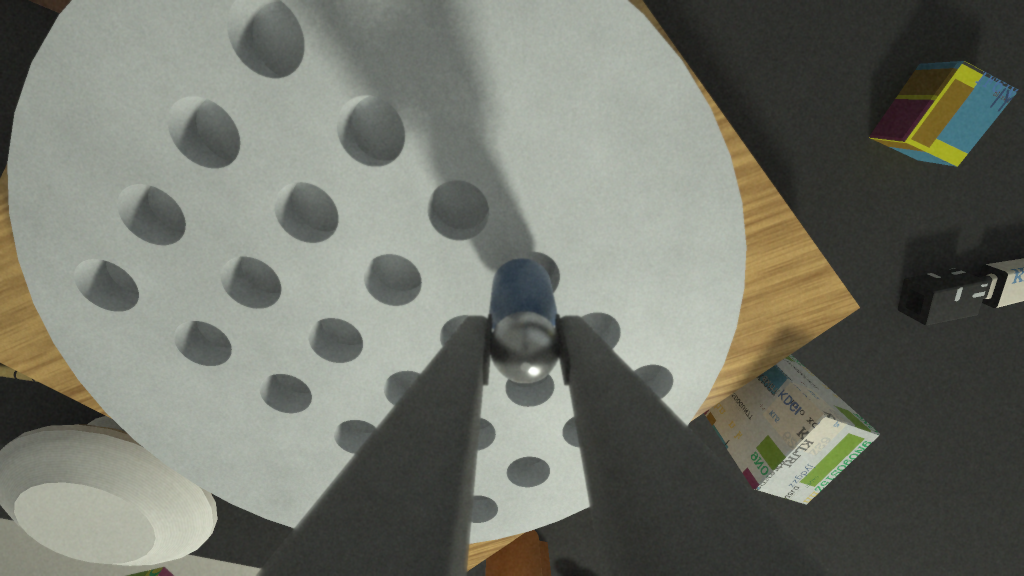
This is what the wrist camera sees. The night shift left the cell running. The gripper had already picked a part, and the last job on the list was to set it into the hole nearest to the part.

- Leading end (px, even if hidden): [521, 285]
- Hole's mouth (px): [531, 278]
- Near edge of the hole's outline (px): [527, 252]
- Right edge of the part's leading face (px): [548, 281]
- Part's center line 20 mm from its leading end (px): [523, 314]
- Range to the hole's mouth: 13.4 cm
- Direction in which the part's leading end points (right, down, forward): [0.00, -0.40, 0.92]
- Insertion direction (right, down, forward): [-0.03, -0.43, 0.90]
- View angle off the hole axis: 25°
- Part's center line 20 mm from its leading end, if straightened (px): [525, 317]
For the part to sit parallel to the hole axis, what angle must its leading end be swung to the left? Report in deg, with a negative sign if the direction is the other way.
2
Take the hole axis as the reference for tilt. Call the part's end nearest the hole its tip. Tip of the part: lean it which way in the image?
Left
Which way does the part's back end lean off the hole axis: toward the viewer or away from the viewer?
Toward
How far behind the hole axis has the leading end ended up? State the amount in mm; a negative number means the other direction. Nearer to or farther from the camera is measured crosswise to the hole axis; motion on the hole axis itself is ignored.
-1
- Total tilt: 3°
